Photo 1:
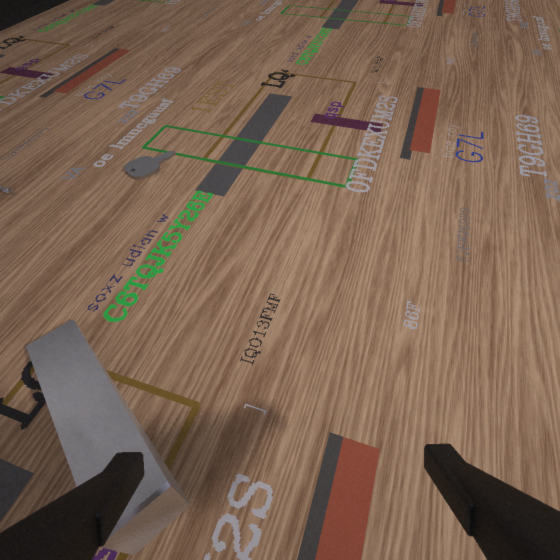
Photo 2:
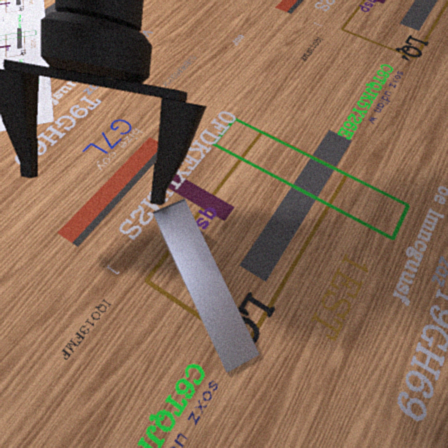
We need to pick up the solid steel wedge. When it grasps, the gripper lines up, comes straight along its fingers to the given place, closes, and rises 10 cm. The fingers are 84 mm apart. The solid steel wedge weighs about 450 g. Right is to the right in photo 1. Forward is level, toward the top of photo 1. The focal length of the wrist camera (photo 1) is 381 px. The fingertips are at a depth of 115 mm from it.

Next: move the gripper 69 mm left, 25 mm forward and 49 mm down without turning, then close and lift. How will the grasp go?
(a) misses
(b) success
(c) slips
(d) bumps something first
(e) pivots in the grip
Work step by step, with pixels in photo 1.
Open fingertips: (34, 432) and (223, 427)
Their height above the table: 6 mm
Way in: clear.
The fingers overlap it by 44 mm from their tips.
Width at the pads: 51 mm
Once gripped, the pads press on it head-on.
Weight: about 450 g
Center of mass: (105, 435)
The pads can hold that.
Answer: b

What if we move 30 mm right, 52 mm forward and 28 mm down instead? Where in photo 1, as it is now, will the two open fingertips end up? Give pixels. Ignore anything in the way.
(256, 354) and (445, 349)

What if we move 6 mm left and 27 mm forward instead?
(143, 378) and (385, 372)

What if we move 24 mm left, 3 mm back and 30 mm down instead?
(98, 495) and (334, 489)

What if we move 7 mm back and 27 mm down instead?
(163, 505) and (406, 499)

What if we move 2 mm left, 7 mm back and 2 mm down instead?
(135, 493) and (421, 485)

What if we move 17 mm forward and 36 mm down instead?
(179, 441) and (388, 436)

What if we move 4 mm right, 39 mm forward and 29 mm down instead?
(194, 383) and (392, 378)
